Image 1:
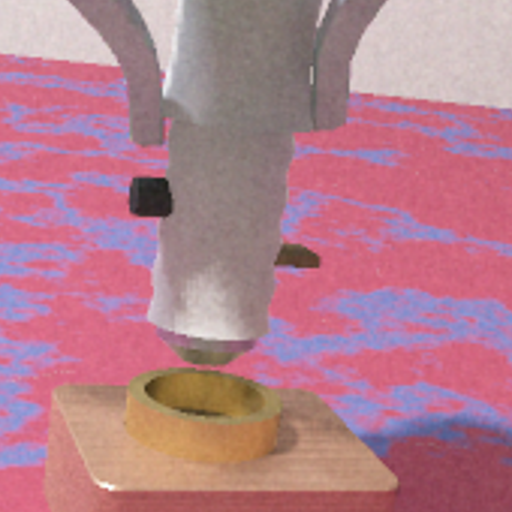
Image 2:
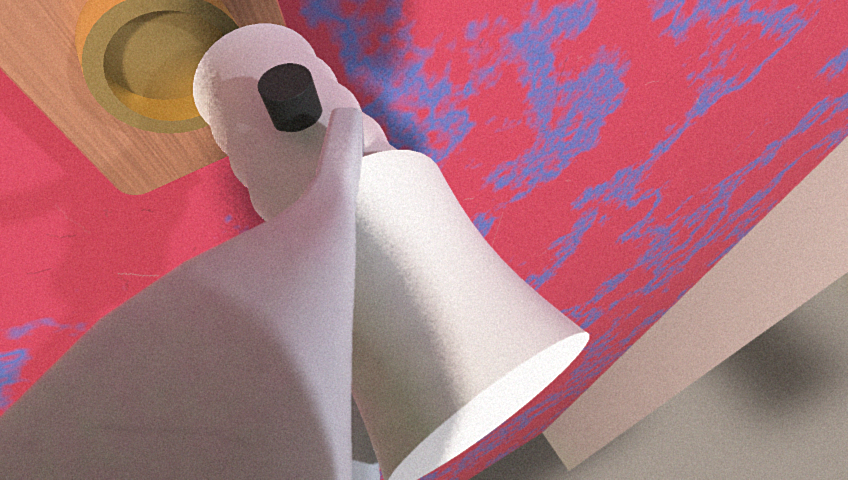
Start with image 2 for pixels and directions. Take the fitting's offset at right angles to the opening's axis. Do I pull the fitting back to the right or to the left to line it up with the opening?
left
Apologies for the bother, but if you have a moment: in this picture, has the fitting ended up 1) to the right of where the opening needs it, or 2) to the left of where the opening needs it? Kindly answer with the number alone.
1
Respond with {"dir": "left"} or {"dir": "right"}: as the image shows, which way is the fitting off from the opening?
{"dir": "right"}
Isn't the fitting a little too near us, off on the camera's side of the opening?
No
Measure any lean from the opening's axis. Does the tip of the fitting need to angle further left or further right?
Further right
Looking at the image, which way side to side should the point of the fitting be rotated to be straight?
Right
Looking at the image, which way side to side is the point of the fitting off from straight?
Left
